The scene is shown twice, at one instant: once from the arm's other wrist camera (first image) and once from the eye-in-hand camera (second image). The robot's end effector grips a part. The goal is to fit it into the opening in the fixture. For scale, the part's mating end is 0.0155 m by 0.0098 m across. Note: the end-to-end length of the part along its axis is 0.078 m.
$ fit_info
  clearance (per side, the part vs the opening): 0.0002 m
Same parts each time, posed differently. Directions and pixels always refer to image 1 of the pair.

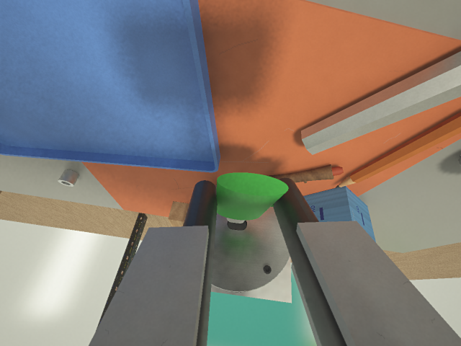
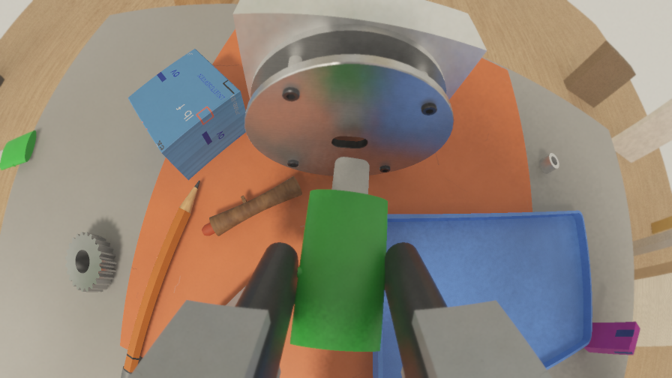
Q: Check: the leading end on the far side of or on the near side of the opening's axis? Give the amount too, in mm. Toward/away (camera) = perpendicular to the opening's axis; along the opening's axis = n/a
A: 2.5 mm to the far side
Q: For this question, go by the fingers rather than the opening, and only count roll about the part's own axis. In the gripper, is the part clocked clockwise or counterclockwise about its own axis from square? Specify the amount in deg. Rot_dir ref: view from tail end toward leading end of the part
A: 7° clockwise
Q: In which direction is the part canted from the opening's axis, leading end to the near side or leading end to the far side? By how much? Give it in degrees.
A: 7° to the far side
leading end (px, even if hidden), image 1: x=235, y=216
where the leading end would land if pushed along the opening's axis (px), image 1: x=235, y=220

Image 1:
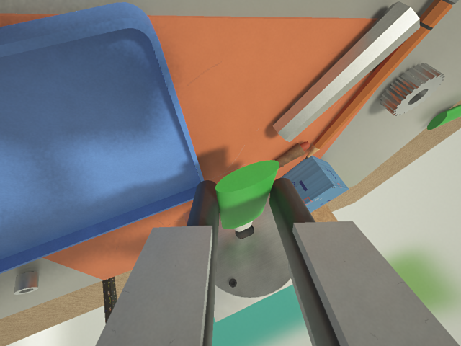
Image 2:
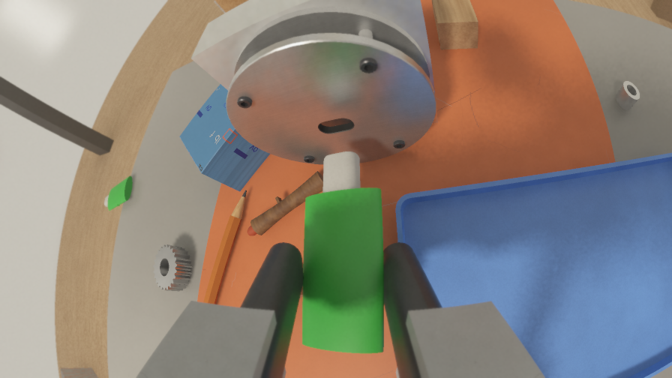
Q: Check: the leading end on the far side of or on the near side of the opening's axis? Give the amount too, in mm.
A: 0.9 mm to the far side
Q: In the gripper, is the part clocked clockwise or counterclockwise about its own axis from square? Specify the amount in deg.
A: 24° counterclockwise
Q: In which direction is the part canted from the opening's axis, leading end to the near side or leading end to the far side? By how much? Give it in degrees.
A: 0°
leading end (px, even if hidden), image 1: x=242, y=224
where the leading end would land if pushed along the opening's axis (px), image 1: x=241, y=229

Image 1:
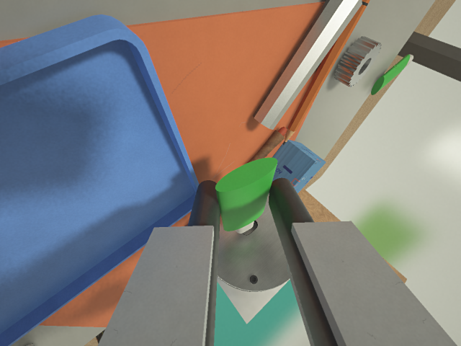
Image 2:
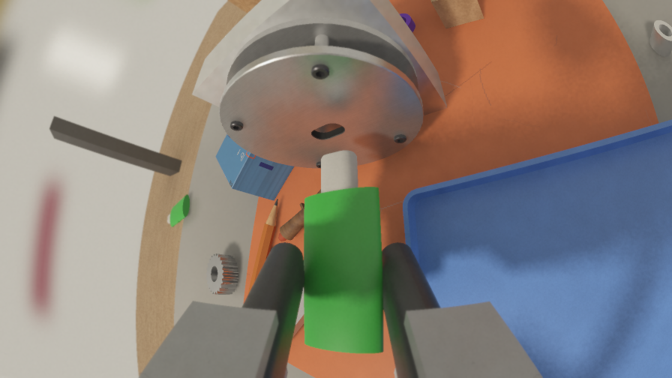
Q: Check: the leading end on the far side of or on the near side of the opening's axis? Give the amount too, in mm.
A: 4.4 mm to the near side
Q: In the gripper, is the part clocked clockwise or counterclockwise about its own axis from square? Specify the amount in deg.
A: 27° counterclockwise
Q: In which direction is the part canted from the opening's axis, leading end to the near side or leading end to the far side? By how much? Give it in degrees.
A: 1° to the near side
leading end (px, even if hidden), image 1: x=243, y=225
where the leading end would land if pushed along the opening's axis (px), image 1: x=243, y=230

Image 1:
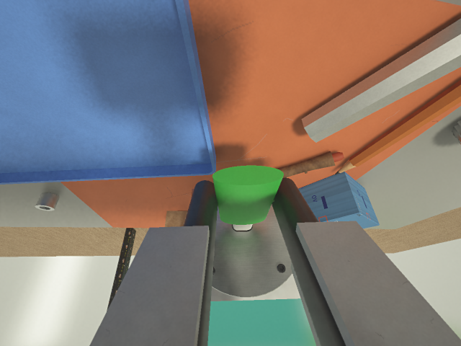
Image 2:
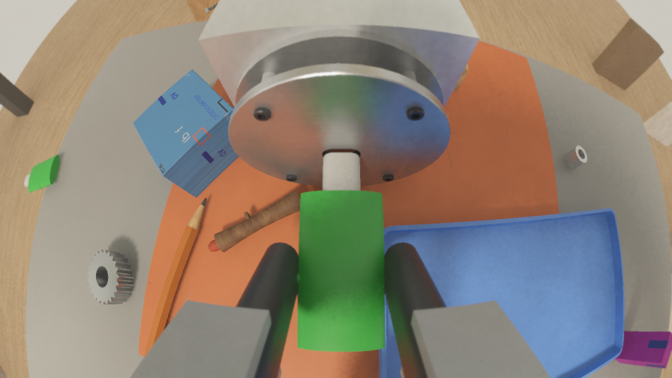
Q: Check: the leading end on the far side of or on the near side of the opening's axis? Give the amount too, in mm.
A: 0.0 mm
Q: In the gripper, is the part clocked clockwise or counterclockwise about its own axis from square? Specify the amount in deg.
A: 0°
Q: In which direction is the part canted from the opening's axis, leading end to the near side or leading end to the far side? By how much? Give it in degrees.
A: 0°
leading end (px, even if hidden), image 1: x=242, y=224
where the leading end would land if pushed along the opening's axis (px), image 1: x=242, y=224
